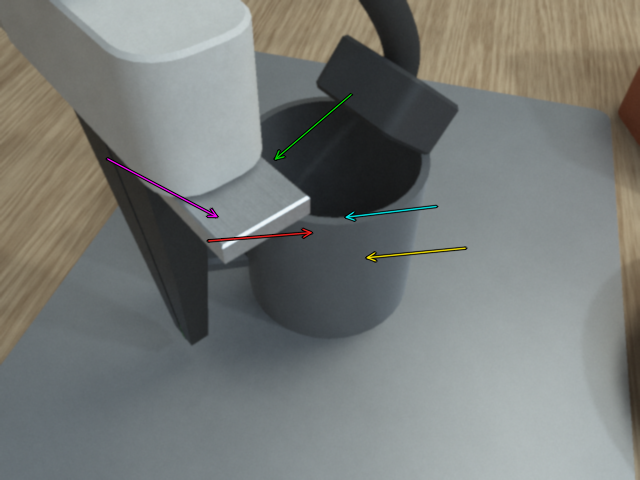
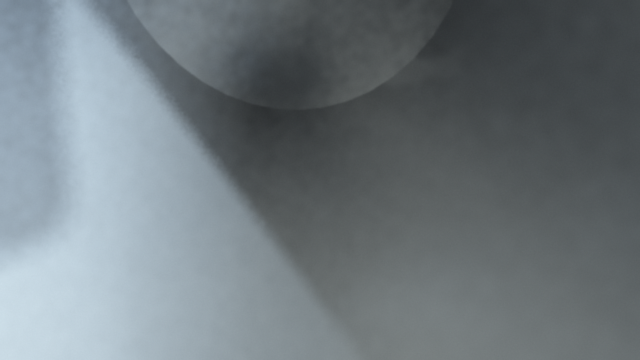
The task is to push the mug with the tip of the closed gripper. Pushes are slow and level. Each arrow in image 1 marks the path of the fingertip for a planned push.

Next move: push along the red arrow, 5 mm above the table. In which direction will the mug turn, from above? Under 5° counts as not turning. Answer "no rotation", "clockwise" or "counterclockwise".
clockwise

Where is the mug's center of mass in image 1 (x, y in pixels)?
(317, 229)
